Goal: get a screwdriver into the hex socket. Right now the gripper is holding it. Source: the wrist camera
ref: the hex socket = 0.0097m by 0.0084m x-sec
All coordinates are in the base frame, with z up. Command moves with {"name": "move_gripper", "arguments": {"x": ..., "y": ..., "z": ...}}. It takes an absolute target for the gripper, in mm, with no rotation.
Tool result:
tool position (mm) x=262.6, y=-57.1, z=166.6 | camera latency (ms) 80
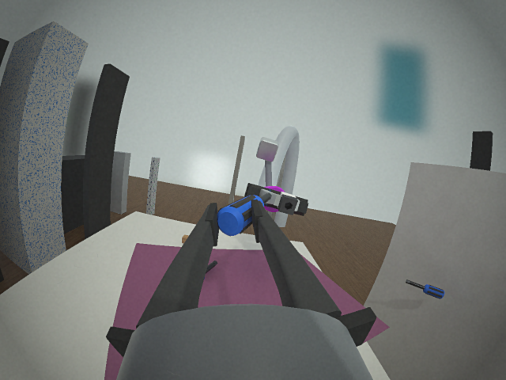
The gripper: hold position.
{"name": "move_gripper", "arguments": {"x": 262.6, "y": -57.1, "z": 166.6}}
